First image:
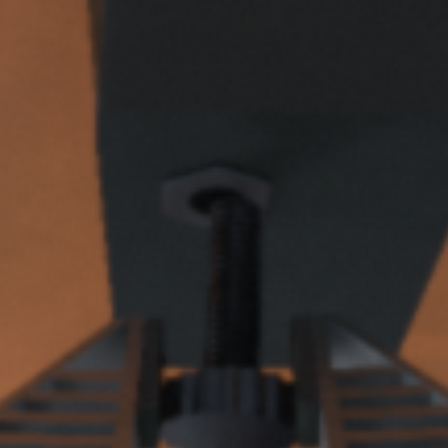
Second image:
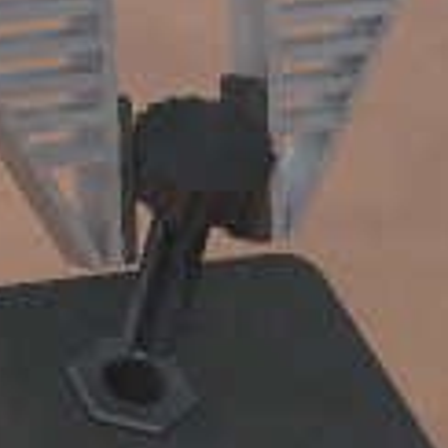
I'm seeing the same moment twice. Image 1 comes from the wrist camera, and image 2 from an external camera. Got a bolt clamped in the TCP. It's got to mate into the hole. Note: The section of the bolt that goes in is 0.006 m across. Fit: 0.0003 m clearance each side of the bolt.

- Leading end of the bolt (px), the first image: [237, 209]
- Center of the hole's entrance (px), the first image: [217, 202]
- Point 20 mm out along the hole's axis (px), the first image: [219, 366]
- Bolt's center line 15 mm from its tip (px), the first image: [232, 333]
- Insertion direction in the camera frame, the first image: [-0.02, -0.77, 0.64]
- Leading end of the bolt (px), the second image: [148, 341]
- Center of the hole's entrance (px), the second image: [134, 381]
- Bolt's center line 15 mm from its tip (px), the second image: [179, 231]
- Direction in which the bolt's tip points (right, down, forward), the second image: [-0.22, 0.76, 0.61]
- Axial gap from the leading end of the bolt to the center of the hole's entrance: 2.6 mm
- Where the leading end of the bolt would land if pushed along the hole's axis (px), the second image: [141, 359]
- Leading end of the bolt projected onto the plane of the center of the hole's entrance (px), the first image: [237, 189]
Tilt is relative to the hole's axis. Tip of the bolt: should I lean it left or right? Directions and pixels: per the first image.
Left.
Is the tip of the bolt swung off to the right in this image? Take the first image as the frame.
Yes.
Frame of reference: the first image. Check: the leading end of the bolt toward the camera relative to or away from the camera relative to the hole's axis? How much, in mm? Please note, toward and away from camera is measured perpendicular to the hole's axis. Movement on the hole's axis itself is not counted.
2.7 mm toward
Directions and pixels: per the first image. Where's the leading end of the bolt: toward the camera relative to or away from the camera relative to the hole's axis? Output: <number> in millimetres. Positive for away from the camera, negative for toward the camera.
-2.7
